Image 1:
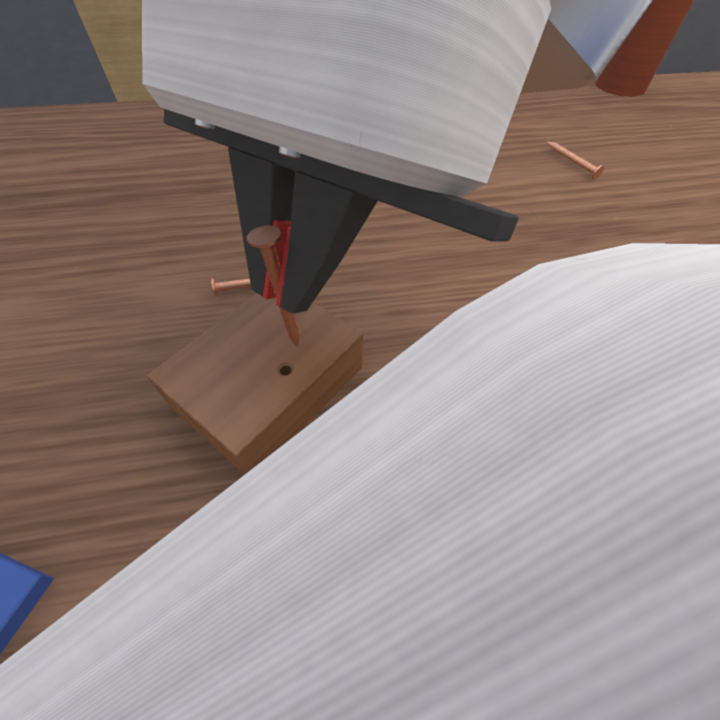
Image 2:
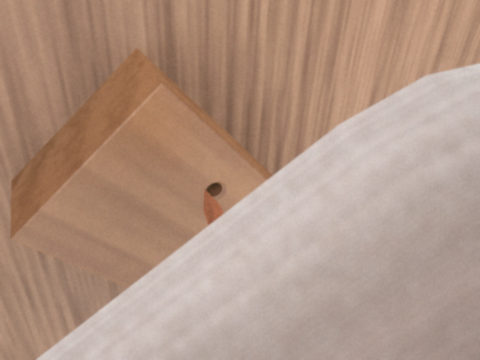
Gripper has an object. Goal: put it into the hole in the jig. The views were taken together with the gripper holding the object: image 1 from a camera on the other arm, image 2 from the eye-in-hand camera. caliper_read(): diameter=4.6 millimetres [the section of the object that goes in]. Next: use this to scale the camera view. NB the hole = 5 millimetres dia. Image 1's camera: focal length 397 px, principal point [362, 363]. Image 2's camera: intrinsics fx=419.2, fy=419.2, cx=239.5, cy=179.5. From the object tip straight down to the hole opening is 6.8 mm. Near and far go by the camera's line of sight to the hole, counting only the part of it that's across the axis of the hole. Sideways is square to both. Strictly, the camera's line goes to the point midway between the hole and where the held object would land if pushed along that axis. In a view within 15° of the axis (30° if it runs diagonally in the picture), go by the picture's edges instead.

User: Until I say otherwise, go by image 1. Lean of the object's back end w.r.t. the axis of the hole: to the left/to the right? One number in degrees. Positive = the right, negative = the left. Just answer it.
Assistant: -4

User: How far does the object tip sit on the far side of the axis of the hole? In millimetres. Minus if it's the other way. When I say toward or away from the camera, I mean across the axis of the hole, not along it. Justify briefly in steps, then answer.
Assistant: Image 1: tip at [297, 346], hole at [285, 369]
Image 2: tip at [205, 191], hole at [215, 191]
Let g be the gap along the axis, d the offset away from image 1's camera, and s the offset to the right in image 1
s ≈ 6.7 mm
In image 1 it looks 7.6 mm out along the axis: 0.57 g + 0.82 d - 0.03 s = 7.6
In image 2 it looks -1.4 mm out along the axis: 0.66 g - 0.26 d - 0.7 s = -1.4
Solving: g = 6.9 mm, d = 4.7 mm
Answer: +4.7

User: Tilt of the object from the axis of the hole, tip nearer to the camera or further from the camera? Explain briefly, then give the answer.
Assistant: If it were straight, the object would be seen about 38° from end-on
It's seen about 44° from end-on
Its back end leans 44 - 38 = 6° further from the camera, so its tip points nearer to the camera
Answer: nearer
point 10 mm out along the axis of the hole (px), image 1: [281, 354]
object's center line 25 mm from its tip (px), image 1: [283, 299]
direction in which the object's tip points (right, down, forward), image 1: [0.07, 0.63, 0.77]
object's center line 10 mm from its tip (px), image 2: [215, 217]
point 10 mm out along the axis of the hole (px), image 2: [228, 212]
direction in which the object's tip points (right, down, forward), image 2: [-0.31, -0.62, 0.72]
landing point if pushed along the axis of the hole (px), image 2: [197, 178]
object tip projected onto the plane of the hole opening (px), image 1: [299, 356]

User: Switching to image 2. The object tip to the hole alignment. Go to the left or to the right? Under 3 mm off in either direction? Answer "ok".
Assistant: ok

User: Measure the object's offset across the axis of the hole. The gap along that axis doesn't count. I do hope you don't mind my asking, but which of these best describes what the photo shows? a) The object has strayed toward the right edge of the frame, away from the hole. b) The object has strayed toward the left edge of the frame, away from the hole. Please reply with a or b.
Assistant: b
